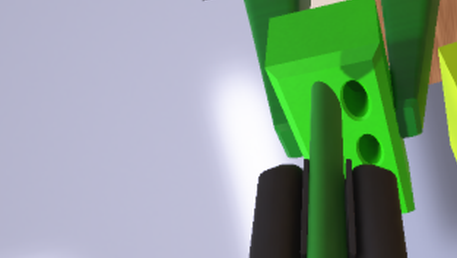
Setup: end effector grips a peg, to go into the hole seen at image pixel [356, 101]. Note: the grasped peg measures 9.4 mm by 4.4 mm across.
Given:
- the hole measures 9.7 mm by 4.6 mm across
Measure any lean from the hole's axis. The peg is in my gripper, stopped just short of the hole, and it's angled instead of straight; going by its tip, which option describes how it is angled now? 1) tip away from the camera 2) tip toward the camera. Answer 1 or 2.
1
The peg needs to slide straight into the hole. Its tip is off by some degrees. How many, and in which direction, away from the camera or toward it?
5 degrees, away from the camera.
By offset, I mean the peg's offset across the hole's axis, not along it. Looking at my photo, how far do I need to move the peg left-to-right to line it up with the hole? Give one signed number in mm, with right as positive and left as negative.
+5 mm
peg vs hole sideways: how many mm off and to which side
5 mm, left
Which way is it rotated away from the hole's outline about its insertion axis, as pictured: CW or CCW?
CCW
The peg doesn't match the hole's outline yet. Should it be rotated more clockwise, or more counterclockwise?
It should be rotated more clockwise.
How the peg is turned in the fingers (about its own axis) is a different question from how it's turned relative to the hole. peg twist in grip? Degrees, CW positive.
-22°
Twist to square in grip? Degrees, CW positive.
+22°
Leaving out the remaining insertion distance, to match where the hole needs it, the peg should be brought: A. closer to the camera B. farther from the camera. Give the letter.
B
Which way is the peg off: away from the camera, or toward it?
toward
